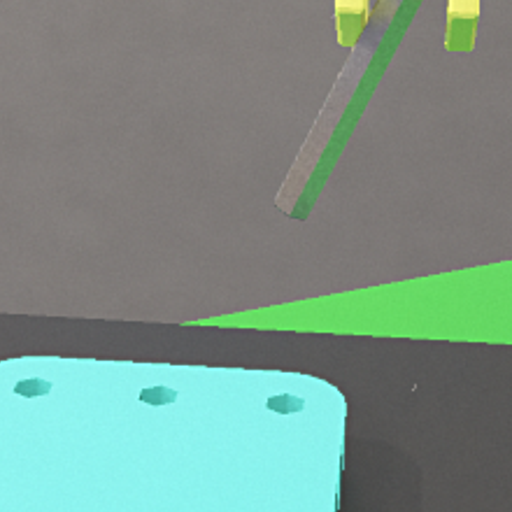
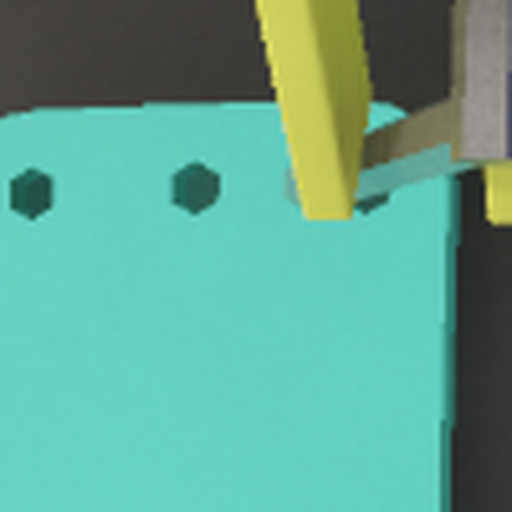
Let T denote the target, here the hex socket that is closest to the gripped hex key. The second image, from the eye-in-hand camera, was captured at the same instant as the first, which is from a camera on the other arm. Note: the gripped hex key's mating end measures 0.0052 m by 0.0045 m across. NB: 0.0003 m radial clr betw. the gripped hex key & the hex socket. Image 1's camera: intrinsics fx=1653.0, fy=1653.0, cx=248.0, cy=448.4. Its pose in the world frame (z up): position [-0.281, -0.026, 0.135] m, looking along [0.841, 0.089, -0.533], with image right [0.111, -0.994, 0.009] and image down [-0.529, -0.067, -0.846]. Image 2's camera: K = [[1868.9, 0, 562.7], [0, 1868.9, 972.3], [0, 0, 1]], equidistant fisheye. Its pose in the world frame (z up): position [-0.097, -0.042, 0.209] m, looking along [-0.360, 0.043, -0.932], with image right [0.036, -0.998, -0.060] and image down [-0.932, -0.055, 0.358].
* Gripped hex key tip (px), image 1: (289, 210)
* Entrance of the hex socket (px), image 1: (285, 403)
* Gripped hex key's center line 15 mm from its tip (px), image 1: (343, 107)
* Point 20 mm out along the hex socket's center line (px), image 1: (288, 271)
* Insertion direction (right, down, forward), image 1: [-0.01, 0.85, 0.53]
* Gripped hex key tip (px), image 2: (310, 184)
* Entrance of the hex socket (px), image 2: (365, 186)
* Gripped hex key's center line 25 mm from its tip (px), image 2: (390, 155)
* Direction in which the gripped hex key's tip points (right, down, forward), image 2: [-0.36, -0.31, 0.88]
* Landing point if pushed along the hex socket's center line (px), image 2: (366, 199)
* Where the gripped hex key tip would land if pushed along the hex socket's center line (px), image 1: (285, 408)
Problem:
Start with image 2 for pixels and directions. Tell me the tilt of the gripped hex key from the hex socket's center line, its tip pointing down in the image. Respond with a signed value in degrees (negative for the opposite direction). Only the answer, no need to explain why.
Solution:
1
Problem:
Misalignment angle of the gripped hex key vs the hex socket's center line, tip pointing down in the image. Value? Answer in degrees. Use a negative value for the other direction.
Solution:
1
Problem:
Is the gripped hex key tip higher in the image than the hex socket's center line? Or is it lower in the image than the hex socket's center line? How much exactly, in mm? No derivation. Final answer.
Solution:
Lower, 1 mm
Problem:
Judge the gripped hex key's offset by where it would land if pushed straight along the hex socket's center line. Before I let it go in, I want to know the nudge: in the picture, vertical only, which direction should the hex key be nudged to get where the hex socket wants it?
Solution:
Up
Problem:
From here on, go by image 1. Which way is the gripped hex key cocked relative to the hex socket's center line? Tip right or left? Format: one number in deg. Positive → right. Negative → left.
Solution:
-25
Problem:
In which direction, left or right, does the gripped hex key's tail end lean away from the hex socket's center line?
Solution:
Right
